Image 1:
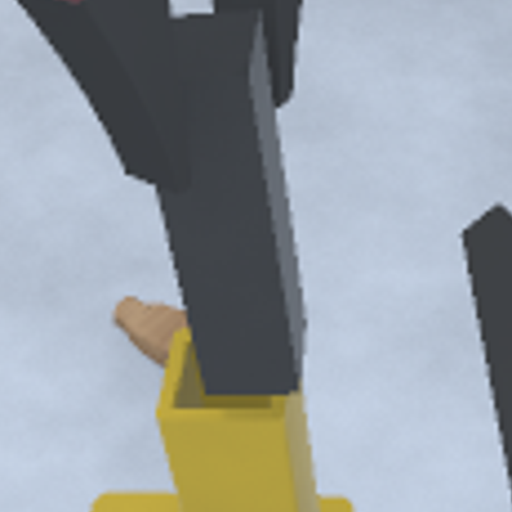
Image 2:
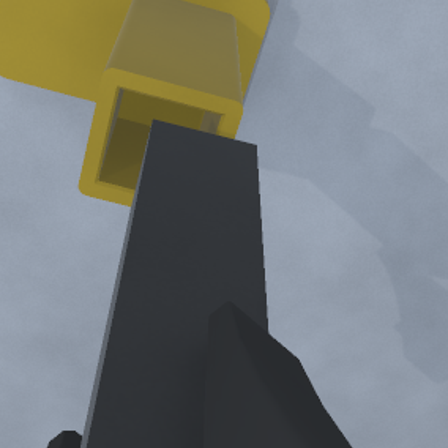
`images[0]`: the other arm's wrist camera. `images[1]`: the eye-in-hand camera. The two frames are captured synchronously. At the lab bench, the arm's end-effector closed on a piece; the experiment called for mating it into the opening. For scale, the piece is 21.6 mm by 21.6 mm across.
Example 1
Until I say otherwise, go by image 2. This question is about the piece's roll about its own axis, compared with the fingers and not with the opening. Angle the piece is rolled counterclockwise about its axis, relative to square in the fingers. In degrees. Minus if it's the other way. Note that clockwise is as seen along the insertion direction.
+30

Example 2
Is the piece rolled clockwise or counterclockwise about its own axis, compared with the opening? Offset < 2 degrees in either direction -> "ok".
ok

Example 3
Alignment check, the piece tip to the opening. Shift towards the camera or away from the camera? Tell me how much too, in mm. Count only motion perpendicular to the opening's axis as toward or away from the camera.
towards, 2.6 mm

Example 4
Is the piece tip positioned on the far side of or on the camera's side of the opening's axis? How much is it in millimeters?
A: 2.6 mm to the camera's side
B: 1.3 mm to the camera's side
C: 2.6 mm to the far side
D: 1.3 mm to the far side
C

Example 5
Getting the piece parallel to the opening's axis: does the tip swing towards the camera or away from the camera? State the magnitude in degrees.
away, 3 degrees
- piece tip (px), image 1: (256, 358)
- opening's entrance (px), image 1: (226, 372)
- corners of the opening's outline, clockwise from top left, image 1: (188, 340), (277, 339), (267, 407), (174, 407)
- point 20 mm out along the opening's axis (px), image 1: (214, 310)
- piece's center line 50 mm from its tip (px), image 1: (225, 191)
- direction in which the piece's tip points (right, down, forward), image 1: [0.16, 0.71, 0.69]
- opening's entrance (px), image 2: (157, 150)
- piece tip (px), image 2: (191, 177)
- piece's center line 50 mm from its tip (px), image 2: (177, 331)
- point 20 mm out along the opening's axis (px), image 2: (150, 192)
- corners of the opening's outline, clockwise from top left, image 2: (119, 89), (221, 116), (193, 206), (97, 181)
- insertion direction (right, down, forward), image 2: [0.06, -0.53, 0.85]
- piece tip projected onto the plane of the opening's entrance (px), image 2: (192, 165)
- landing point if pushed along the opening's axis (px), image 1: (260, 377)

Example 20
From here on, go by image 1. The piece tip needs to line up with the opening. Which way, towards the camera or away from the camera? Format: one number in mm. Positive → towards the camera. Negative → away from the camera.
-3.4

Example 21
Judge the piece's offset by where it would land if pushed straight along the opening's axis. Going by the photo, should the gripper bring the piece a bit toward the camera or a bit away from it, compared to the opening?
A bit away from the camera, 3.4 mm.
